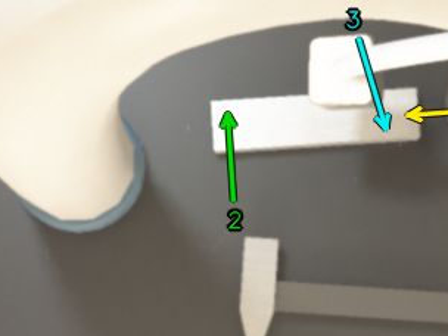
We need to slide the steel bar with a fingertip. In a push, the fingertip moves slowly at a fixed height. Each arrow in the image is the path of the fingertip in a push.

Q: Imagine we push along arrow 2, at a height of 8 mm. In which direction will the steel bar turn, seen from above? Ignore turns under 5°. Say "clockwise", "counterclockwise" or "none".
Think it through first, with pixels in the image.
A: The push goes from (233, 200) to (227, 114).
In the image, it goes mostly up.
The center of mass is at (315, 121).
The push's line passes left of the center of mass.
Pushing up, left of the center of mass, turns it clockwise.
Answer: clockwise
